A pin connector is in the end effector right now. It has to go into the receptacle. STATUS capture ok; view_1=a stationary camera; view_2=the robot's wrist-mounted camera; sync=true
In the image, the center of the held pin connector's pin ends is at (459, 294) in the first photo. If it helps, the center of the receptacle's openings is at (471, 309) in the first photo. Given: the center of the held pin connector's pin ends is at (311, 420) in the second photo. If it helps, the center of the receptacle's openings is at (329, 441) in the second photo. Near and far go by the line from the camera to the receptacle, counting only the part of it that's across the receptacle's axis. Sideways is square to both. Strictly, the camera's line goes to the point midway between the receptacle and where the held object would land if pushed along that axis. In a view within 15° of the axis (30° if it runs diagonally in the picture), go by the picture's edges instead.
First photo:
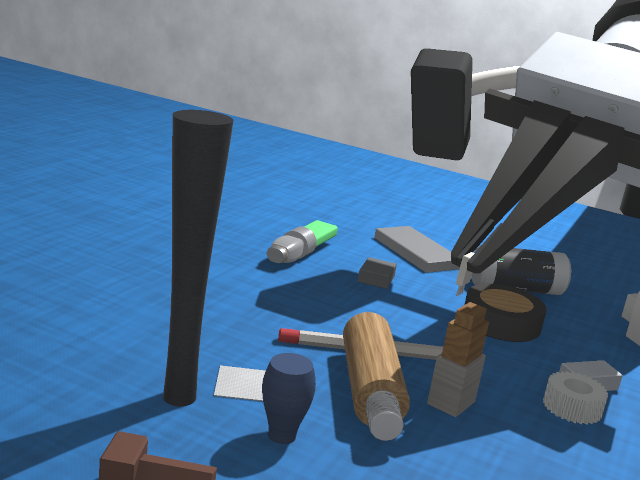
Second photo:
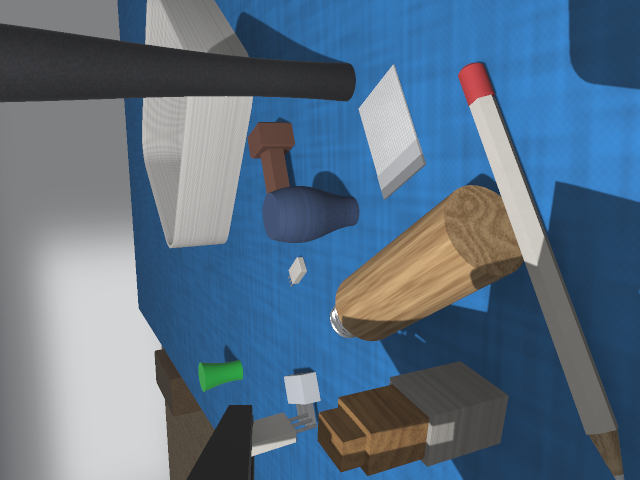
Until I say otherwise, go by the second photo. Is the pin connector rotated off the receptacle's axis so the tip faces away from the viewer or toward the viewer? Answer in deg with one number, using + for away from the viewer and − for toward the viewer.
-2.0

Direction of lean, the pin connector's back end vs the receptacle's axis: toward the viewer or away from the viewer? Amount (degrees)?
2.0° away

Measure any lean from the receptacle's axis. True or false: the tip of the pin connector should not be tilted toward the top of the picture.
True

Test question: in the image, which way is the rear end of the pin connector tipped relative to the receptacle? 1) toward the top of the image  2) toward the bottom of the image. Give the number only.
2

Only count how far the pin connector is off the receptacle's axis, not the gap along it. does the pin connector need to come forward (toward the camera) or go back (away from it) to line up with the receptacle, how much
back, 4.2 mm
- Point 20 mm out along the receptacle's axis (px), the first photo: (479, 272)
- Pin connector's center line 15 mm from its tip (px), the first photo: (466, 267)
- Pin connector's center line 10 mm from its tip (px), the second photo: (277, 430)
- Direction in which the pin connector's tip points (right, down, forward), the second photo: [0.90, -0.14, 0.42]
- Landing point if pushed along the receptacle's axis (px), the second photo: (329, 415)
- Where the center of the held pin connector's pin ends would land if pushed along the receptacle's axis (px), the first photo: (457, 304)

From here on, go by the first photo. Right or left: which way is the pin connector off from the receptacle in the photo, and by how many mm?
Left, 7.5 mm

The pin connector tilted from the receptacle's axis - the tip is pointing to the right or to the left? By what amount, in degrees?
3.2° left

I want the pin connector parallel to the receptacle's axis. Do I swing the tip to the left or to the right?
Right
